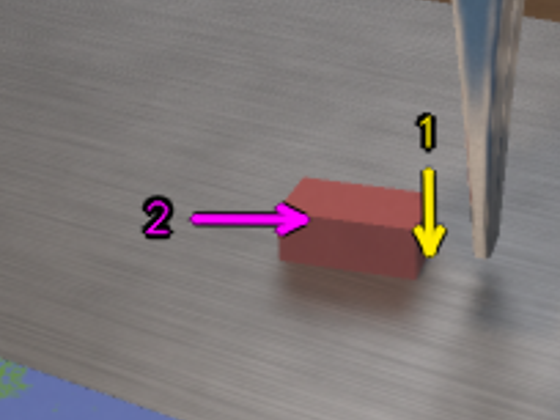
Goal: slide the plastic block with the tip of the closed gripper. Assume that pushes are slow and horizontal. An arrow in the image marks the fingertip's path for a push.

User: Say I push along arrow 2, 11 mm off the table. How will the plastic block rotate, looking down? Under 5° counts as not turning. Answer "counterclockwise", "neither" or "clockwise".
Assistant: neither
